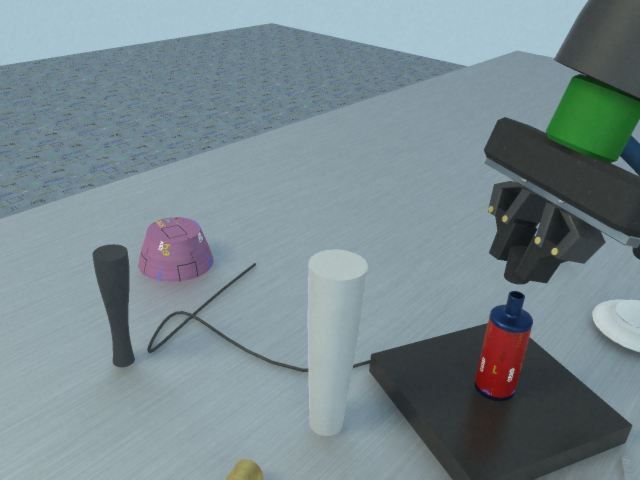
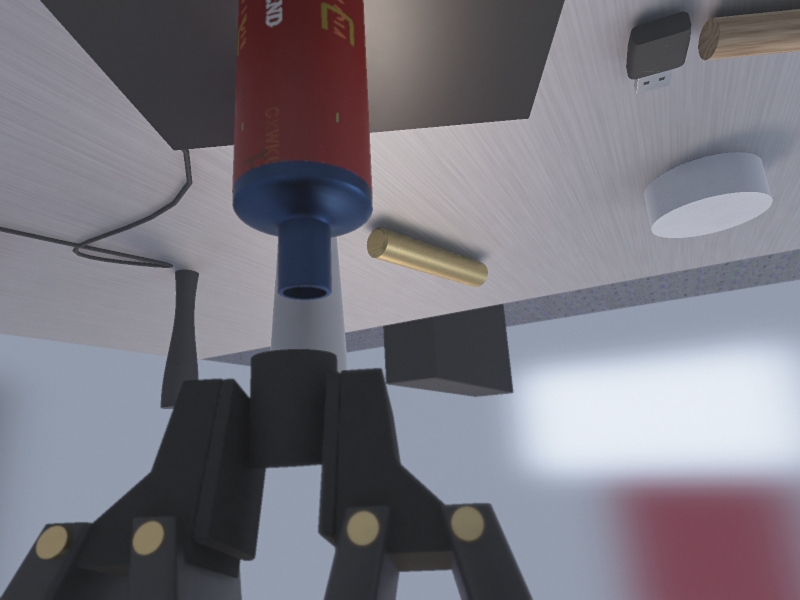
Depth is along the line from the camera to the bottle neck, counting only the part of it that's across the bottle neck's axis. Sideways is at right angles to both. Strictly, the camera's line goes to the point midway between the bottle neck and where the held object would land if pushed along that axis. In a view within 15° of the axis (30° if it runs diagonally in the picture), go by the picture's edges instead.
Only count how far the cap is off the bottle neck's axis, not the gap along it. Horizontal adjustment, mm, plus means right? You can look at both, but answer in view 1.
3 mm
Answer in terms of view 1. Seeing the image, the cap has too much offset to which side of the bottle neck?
The left
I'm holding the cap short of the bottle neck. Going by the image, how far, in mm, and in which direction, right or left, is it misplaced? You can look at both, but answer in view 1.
3 mm, left
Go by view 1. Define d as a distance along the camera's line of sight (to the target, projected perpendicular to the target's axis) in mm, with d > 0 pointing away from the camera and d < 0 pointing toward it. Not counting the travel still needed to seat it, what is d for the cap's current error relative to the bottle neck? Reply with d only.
1
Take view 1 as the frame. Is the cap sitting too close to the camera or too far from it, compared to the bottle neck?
Too far
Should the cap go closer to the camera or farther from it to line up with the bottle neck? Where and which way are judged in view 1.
Closer
